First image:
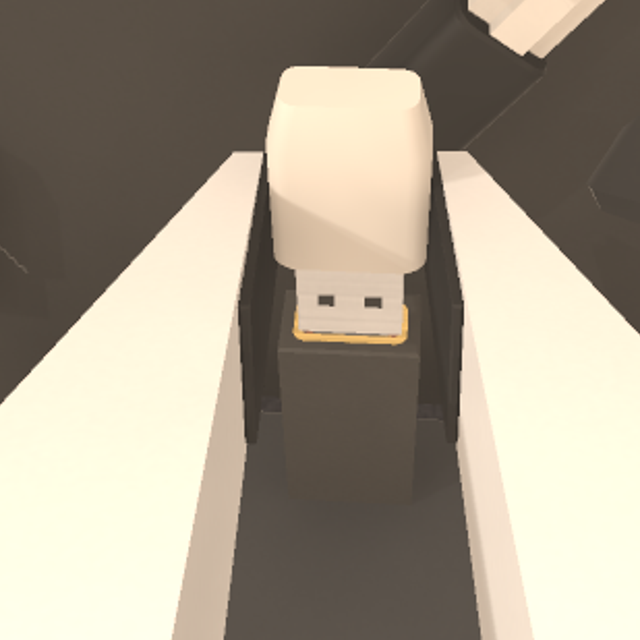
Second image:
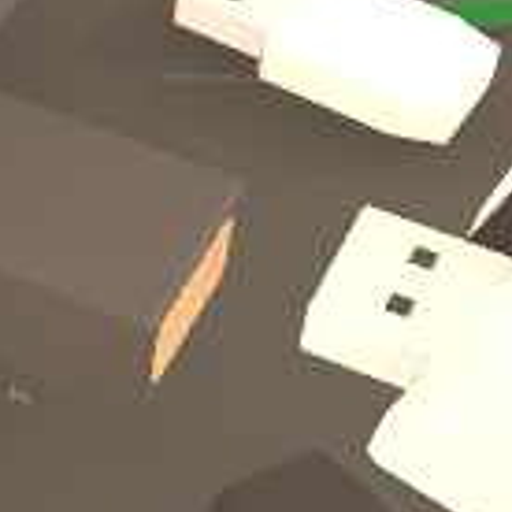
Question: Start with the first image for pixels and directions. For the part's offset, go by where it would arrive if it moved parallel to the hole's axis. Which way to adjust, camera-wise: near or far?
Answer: Far.

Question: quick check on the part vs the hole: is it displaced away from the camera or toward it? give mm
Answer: toward the camera, 8.6 mm

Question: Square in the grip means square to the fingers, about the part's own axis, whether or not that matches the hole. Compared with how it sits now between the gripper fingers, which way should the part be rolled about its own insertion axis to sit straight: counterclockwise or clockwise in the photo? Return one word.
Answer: counterclockwise

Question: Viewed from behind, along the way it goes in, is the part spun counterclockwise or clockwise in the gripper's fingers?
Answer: clockwise

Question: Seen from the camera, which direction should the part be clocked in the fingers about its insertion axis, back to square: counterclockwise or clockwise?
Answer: counterclockwise
